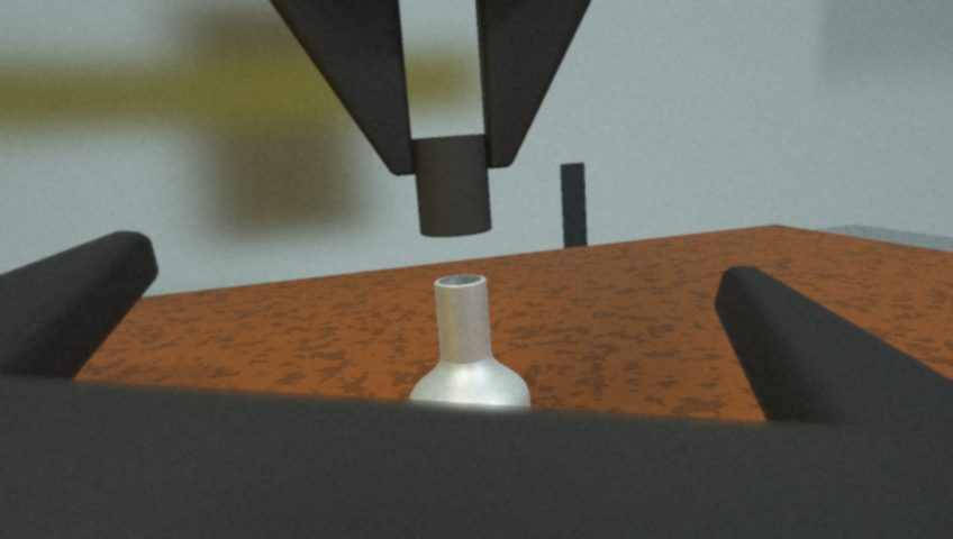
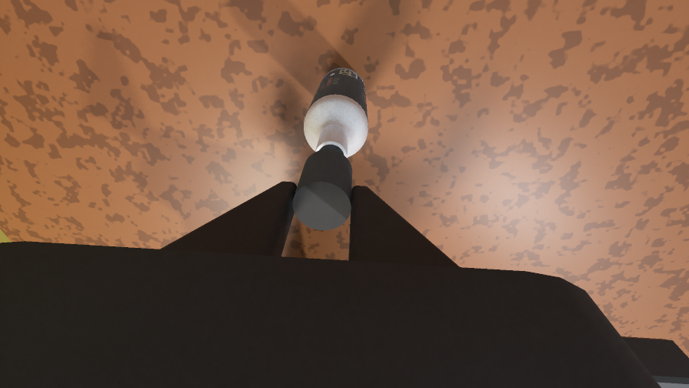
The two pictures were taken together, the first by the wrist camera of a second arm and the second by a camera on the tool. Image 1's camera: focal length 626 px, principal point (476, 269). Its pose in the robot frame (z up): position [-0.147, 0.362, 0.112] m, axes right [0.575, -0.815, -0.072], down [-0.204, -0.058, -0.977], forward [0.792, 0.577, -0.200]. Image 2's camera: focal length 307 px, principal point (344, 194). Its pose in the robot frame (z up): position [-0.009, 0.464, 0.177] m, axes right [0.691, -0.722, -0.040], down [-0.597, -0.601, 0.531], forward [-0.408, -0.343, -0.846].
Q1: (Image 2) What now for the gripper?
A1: It's lined up and straight, so push it straight on.
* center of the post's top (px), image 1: (460, 280)
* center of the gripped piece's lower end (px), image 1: (456, 231)
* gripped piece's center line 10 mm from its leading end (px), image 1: (452, 182)
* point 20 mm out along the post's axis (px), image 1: (452, 183)
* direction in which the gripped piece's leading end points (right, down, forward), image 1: [0.07, 0.98, 0.20]
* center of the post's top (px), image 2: (330, 156)
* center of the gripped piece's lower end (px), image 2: (328, 171)
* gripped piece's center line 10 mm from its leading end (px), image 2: (325, 188)
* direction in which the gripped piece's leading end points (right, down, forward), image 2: [0.04, -0.53, 0.85]
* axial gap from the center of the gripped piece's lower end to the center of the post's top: 10 mm
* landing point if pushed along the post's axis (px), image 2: (330, 156)
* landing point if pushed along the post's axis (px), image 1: (460, 280)
